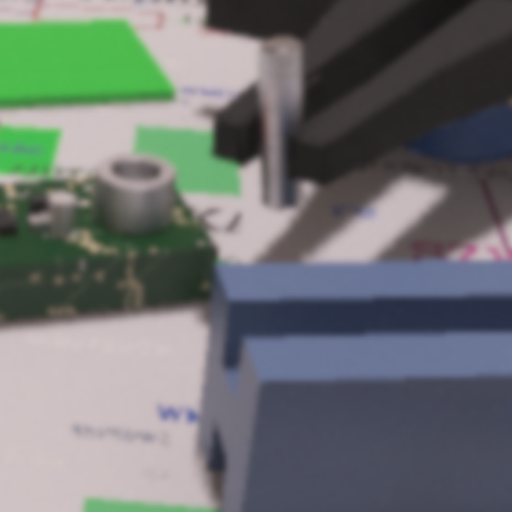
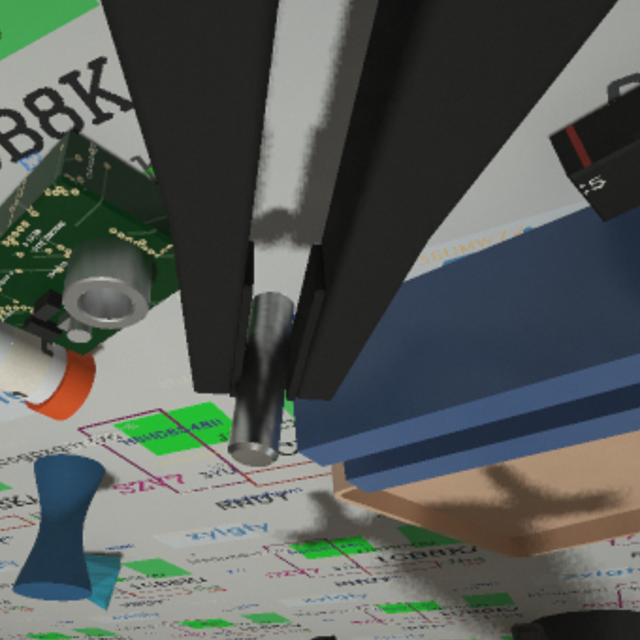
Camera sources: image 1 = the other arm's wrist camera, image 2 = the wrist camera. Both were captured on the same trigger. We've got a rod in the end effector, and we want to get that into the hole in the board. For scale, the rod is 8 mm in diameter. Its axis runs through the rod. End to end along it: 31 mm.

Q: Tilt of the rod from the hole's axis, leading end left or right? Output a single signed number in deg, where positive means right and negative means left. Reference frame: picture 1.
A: 8
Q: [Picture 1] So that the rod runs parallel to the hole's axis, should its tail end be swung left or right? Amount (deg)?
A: 8° right
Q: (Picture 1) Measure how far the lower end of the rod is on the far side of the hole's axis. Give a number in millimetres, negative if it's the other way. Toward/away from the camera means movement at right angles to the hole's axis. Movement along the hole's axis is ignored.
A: -12
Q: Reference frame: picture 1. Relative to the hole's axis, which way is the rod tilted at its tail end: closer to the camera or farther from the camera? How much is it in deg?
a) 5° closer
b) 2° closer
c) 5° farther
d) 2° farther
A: c
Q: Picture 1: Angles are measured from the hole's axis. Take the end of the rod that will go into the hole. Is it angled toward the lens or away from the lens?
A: Toward the lens
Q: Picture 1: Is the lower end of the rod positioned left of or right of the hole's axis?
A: right
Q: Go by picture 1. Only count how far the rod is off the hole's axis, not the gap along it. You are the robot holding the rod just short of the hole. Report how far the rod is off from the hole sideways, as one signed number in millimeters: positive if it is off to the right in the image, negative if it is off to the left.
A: +29 mm
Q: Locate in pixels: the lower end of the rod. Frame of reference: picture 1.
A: [281, 205]
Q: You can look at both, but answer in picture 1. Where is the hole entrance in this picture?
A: [136, 169]
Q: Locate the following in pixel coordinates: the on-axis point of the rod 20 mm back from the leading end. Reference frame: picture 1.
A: [280, 103]
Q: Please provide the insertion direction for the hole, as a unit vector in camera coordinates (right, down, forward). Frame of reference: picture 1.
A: [-0.04, 0.80, 0.60]
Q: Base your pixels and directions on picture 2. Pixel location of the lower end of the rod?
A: [273, 302]
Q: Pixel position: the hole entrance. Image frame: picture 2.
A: [106, 305]
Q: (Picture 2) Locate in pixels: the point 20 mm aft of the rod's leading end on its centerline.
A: [260, 396]
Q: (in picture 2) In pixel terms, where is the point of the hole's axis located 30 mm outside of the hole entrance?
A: [87, 454]
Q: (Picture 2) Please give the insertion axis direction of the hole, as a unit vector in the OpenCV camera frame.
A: [0.02, -0.80, 0.60]
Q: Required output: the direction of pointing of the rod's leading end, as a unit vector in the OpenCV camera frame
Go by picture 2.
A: [0.18, -0.78, 0.60]
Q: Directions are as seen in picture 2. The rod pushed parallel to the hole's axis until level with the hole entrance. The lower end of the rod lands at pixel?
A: [273, 299]
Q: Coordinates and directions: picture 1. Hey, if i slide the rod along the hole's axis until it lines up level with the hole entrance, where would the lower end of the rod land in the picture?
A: [281, 208]
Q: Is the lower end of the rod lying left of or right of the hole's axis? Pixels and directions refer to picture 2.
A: right
